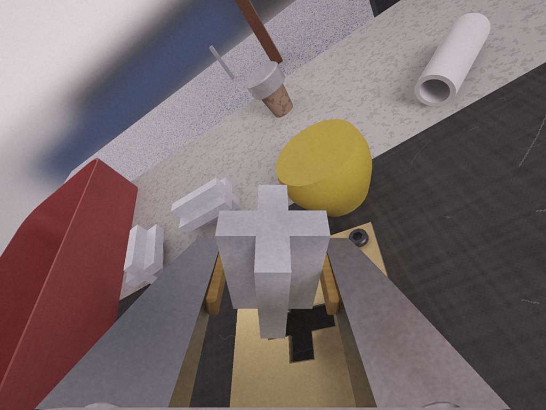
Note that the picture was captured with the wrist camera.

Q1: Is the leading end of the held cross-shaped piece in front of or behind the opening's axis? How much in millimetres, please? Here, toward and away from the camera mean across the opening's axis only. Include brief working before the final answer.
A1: Tip at (272, 297), opening at (299, 320)
Gap along the axis ≈ 17.8 mm
Pushed straight in, it lands at (300, 316)
Its miss has a component of 0.8 px away from the viewer
Scale that way ≈ 2.57 px/mm
Offset = 0.8 / 2.57 = 0.3 mm
So: 0.3 mm behind
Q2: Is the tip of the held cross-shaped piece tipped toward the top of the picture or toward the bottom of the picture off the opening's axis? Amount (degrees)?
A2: 20° down
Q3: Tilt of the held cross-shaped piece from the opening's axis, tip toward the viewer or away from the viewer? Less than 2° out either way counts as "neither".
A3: Away
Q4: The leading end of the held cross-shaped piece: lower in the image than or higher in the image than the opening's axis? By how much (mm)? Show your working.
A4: Tip at (272, 297), opening at (299, 320)
Gap along the axis ≈ 17.8 mm
Pushed straight in, it lands at (300, 316)
Its miss has a component of 3.6 px toward the top of the picture
Scale that way ≈ 3.06 px/mm
Offset = 3.6 / 3.06 = 1.2 mm
So: 1.2 mm higher
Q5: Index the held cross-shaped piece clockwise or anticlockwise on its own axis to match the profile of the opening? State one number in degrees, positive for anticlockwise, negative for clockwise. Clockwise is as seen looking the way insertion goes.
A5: 0
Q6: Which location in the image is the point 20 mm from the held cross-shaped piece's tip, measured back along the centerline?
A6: (272, 262)
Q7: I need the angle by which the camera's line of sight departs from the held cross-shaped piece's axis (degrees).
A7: 25
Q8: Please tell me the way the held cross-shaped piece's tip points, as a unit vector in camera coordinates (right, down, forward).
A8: [0.00, 0.68, 0.73]
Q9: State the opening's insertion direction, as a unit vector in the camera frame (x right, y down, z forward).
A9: [0.53, 0.57, 0.63]
